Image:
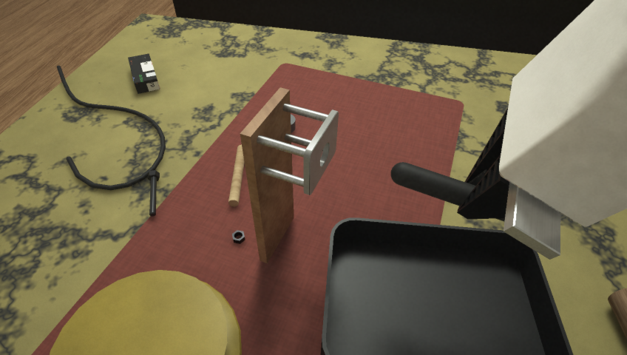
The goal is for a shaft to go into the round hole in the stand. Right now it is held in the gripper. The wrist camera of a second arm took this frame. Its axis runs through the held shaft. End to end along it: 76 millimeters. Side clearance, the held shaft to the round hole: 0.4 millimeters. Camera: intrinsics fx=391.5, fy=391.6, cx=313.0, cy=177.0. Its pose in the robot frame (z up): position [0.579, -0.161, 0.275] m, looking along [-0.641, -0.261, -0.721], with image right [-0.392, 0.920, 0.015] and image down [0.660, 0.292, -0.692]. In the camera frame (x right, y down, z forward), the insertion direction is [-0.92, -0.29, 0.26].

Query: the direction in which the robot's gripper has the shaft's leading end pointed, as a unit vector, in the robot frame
[0.00, -1.00, 0.05]
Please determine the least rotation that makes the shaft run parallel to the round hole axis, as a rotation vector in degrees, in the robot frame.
[3, 0, 0]
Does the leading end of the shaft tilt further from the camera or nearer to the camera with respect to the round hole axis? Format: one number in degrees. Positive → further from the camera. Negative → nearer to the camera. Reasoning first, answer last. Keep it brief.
If it were straight, the shaft would be seen about 85° from end-on
It's seen about 87° from end-on
Its rear end leans 87 - 85 = 2° further from the camera, so its leading end points nearer to the camera
Final answer: -2
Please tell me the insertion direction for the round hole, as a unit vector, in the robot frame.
[0.00, -1.00, 0.00]
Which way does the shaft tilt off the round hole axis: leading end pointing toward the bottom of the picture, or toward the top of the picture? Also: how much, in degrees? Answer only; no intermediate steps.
up, 2°
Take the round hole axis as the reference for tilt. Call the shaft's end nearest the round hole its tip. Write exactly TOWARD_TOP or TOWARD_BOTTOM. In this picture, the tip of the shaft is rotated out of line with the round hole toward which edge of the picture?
TOWARD_TOP
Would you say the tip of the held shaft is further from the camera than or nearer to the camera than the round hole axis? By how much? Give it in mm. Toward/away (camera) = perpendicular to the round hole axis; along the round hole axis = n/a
Unclear from this view: somewhere between 0.0 mm and 11.0 mm further. A closer look or another angle would help.
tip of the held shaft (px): (391, 170)
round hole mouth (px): (324, 154)
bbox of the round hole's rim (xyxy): [320, 142, 329, 166]
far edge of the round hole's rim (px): (327, 155)
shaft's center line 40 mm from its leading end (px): (457, 192)
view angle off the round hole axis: 75°
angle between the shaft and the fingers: 71°
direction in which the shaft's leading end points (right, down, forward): [-0.92, -0.33, 0.22]
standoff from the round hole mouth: 41.2 mm
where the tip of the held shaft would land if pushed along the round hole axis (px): (327, 151)
